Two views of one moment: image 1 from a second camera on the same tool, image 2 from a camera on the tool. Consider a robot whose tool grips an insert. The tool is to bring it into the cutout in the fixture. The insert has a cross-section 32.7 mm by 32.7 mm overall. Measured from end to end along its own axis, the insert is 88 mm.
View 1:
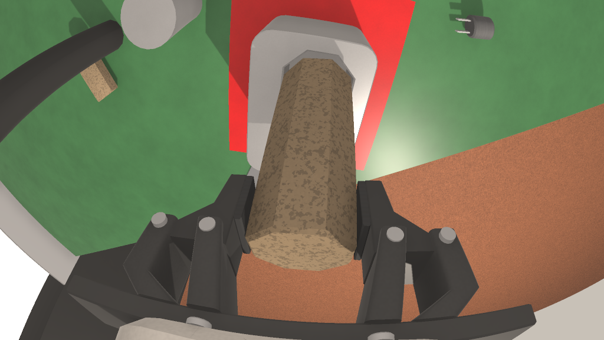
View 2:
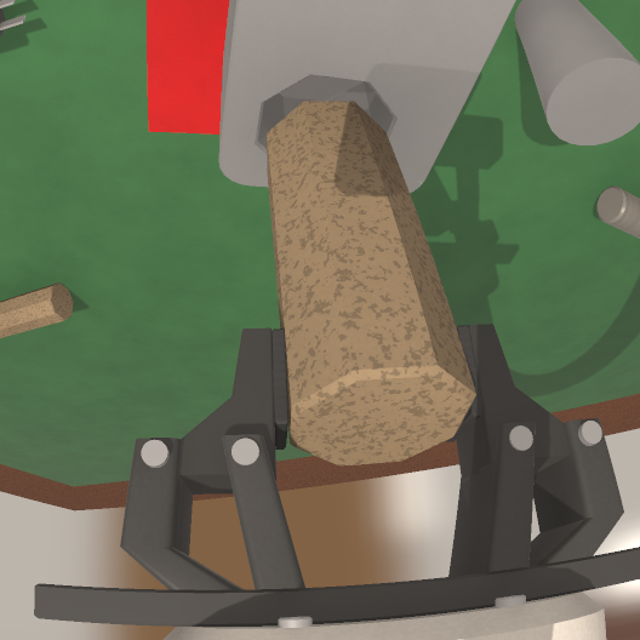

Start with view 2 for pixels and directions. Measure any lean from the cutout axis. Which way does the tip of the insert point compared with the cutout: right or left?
Left
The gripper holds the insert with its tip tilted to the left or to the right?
The tip is tilted to the left.
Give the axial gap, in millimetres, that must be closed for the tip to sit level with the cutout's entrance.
5.5 mm
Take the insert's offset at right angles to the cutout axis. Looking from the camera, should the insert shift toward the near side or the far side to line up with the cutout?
Near side
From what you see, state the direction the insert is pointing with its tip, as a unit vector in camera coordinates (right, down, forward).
[-0.06, -0.80, 0.60]
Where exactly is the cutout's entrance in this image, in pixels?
(325, 129)
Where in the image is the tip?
(325, 149)
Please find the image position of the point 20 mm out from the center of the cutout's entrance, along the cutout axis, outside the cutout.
(332, 181)
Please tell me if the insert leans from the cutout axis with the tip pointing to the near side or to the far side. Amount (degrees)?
12° to the far side
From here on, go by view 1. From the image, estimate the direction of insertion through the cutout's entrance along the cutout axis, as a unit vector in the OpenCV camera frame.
[0.07, -0.65, 0.76]
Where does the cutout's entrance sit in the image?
(316, 86)
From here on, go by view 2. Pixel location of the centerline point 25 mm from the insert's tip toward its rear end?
(337, 204)
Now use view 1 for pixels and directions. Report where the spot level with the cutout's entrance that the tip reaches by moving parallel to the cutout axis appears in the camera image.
(317, 81)
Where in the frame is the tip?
(317, 85)
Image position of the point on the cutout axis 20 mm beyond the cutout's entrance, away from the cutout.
(315, 102)
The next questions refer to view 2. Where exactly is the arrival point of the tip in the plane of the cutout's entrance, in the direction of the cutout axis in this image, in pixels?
(323, 136)
